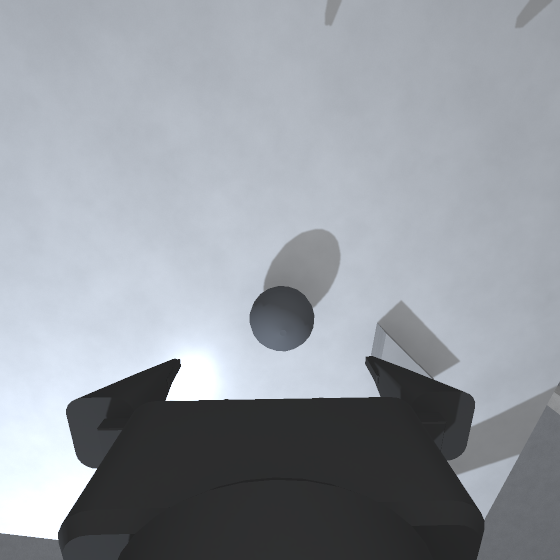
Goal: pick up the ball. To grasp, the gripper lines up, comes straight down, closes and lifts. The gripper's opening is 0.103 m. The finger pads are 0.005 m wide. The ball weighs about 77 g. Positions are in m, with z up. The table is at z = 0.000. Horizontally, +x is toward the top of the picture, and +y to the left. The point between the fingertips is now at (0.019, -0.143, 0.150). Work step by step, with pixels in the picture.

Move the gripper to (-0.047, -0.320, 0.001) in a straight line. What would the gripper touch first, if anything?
Path of the gripper's tip: (273, 361) to (430, 339)
Height above the table: 0.150 m to 0.001 m
After 0.225 m, a finger hits the trapezoidal block at (383, 350).
Answer: The trapezoidal block
